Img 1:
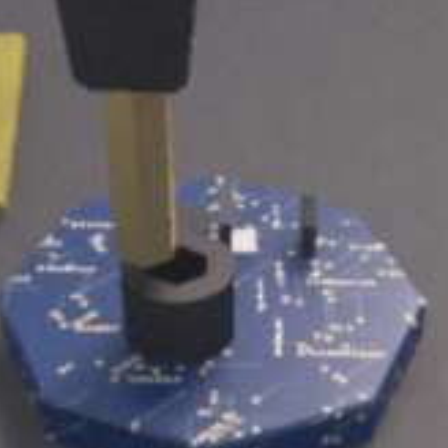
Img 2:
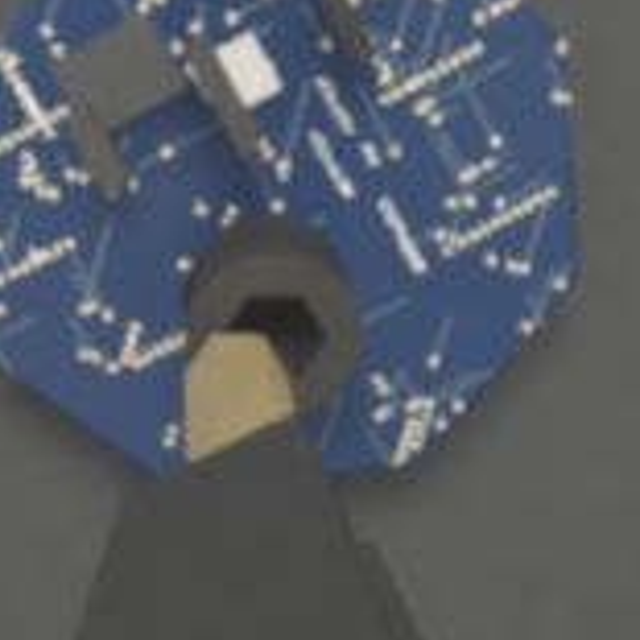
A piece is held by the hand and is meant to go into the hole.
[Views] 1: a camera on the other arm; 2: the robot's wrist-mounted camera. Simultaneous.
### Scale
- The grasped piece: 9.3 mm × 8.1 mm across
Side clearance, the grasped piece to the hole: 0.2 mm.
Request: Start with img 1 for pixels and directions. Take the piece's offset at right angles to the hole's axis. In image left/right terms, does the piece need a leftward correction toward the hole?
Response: No

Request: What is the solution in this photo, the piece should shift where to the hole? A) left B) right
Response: B
